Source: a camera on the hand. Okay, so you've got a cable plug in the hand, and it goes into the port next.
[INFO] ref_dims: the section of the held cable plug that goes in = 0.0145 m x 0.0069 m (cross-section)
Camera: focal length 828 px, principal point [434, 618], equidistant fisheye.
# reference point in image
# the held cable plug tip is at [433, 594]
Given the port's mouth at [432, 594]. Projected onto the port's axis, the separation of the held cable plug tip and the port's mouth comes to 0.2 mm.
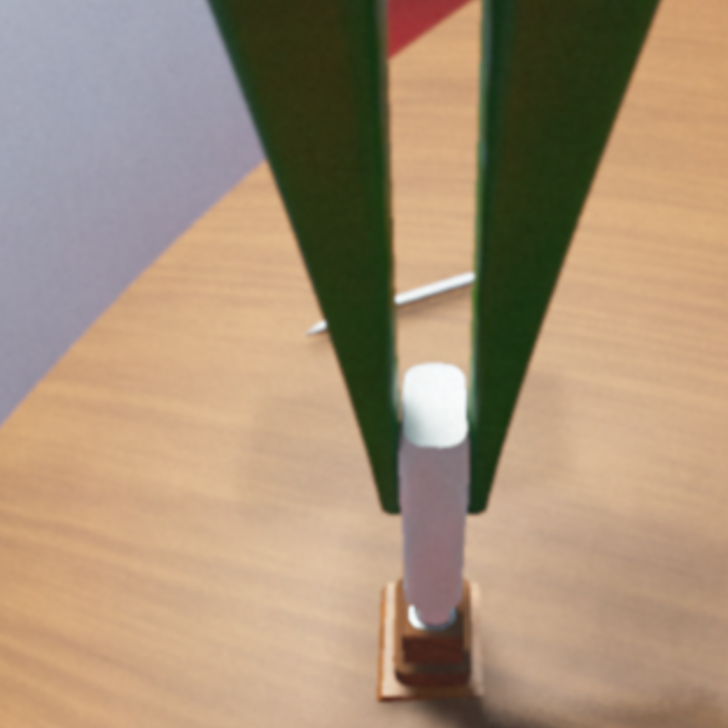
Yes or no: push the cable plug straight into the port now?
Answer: Yes. It's lined up and straight, so slide it straight in.
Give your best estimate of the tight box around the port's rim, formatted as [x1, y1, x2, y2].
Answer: [413, 563, 451, 626]
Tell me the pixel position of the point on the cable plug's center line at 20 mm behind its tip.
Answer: [433, 528]
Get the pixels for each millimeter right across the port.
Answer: 5.2
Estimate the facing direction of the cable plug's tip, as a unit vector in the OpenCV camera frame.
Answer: [0.00, 0.55, 0.84]
